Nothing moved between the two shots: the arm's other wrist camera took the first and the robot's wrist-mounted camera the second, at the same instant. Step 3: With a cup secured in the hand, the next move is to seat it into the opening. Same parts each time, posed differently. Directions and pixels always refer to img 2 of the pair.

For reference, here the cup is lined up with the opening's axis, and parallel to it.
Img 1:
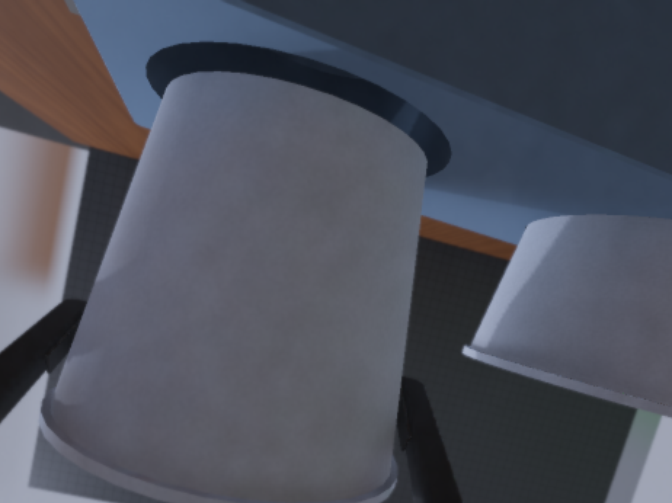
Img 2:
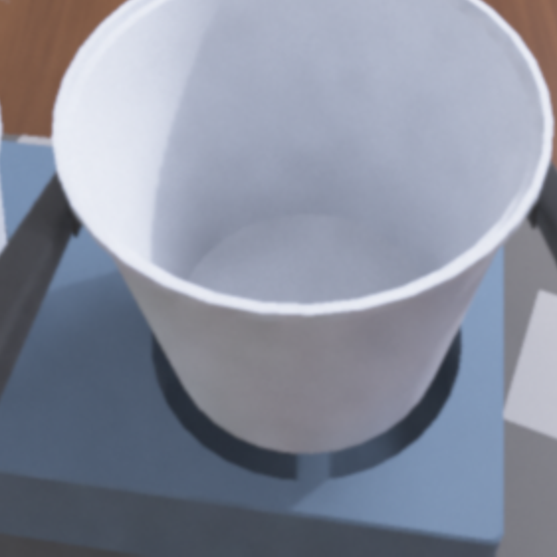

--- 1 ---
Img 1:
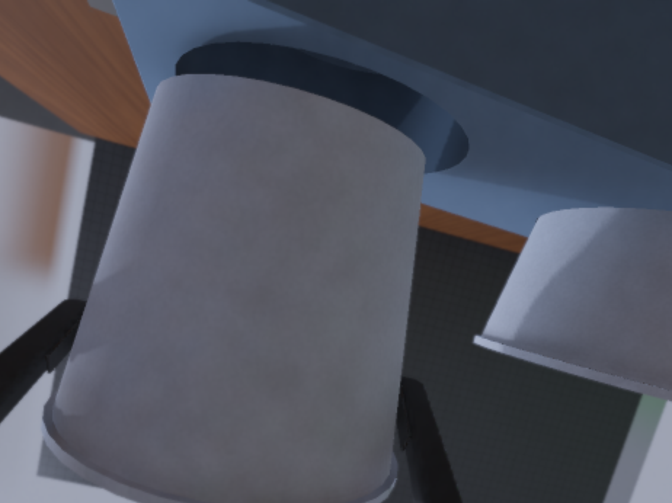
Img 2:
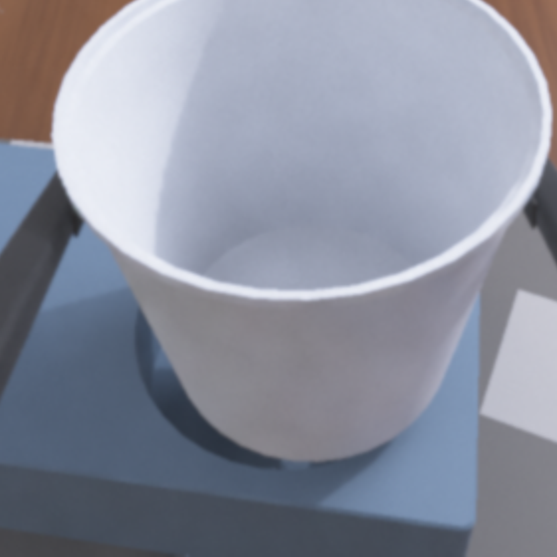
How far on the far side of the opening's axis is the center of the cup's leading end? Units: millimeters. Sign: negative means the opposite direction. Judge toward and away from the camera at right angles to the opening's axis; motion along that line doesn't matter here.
-5.4
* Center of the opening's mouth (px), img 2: [285, 322]
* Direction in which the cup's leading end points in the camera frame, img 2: [0.05, 0.74, 0.67]

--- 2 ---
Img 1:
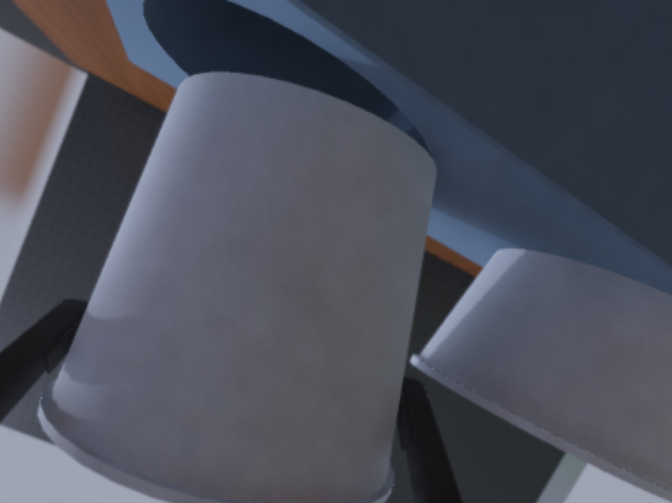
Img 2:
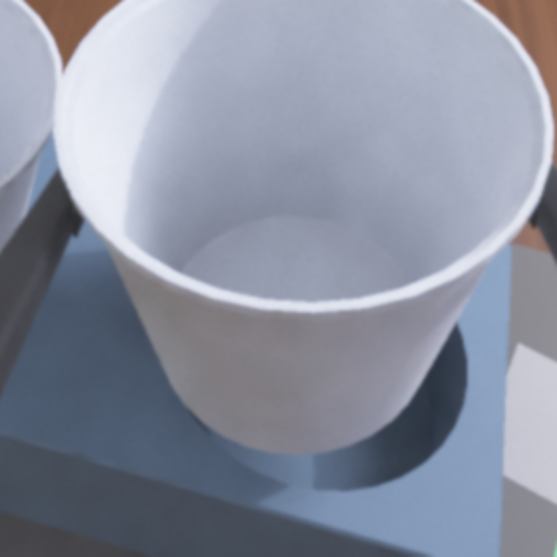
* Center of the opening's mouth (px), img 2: [319, 340]
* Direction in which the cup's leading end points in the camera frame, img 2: [-0.01, 0.71, 0.70]

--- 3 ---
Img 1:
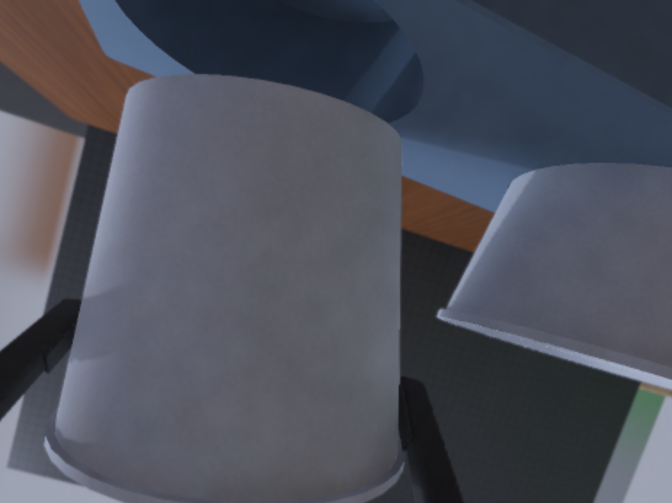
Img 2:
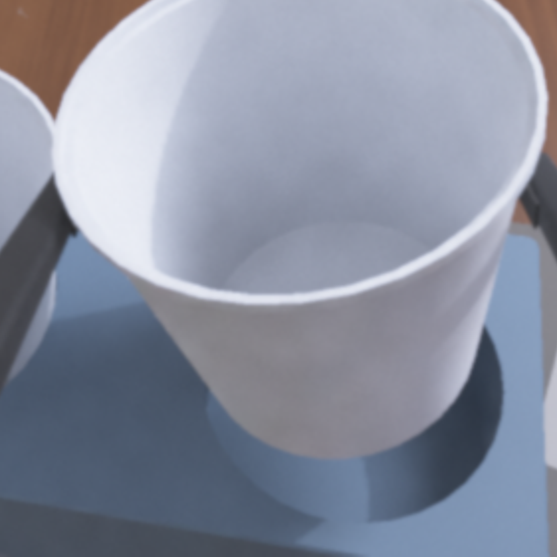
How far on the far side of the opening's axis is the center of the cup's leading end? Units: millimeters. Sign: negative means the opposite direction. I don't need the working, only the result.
0.7
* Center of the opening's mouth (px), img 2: [352, 369]
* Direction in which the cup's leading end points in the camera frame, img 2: [0.15, 0.73, 0.67]

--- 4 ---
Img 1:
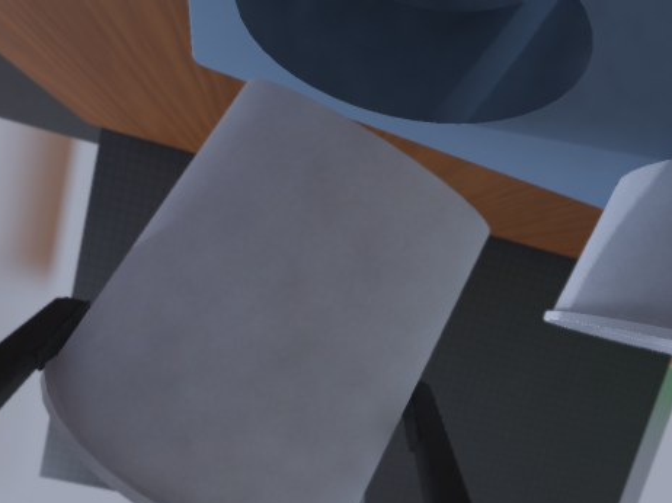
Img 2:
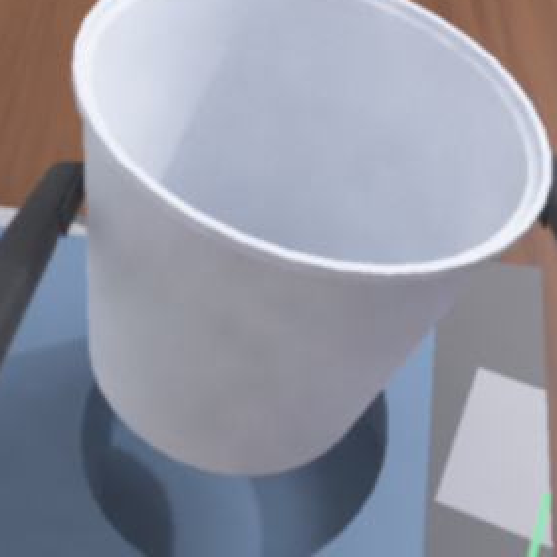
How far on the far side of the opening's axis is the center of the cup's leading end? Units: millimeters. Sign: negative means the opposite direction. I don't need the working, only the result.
4.4
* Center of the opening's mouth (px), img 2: [234, 417]
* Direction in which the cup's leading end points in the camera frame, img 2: [-0.25, 0.78, 0.57]
